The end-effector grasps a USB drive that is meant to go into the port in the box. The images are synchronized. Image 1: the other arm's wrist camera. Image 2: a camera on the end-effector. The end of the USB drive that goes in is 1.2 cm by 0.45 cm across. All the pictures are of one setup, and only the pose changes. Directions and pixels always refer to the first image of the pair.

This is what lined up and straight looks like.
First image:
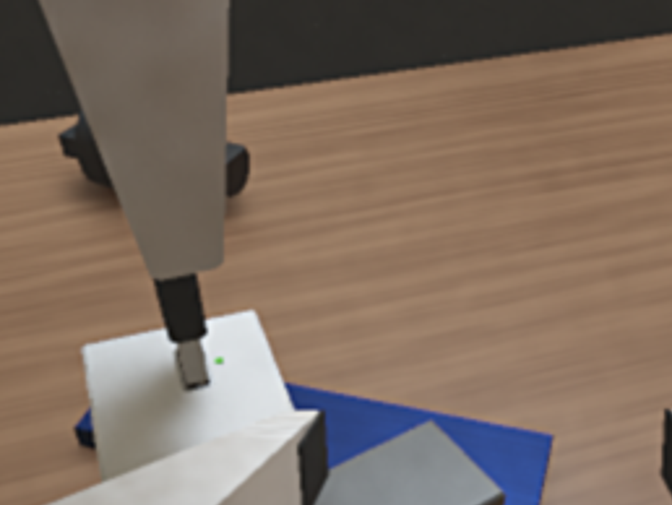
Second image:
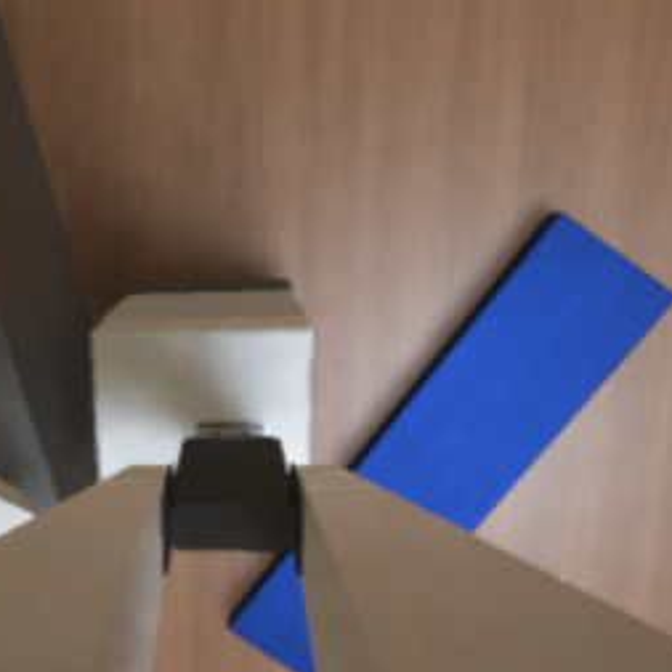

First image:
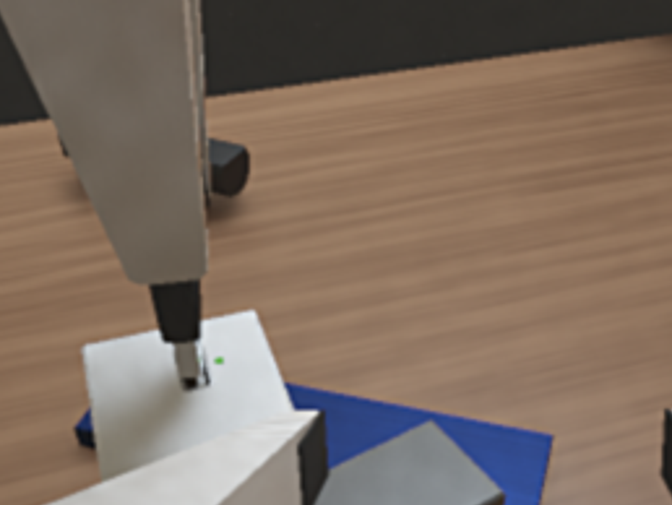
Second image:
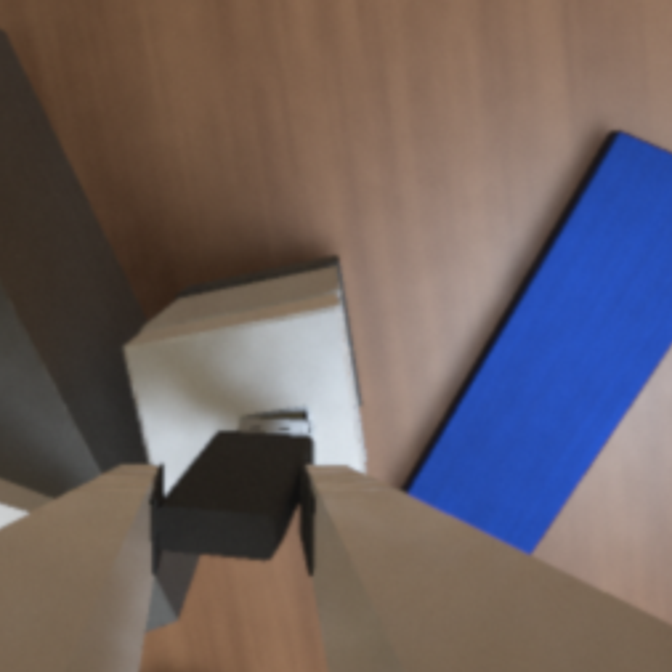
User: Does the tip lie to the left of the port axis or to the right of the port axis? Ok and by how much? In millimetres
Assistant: 0.0 mm
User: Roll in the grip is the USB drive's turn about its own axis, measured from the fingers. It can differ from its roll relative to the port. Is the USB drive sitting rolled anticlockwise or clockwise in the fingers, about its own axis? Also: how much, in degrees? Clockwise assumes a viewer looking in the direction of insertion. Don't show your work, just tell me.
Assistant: 0°
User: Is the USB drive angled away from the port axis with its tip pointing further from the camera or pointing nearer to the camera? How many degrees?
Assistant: Further, 7°
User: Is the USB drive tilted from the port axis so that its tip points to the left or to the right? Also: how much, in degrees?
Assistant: Left, 1°
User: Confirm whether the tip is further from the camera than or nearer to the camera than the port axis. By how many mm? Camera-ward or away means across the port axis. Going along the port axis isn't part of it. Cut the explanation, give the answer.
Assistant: 0.0 mm
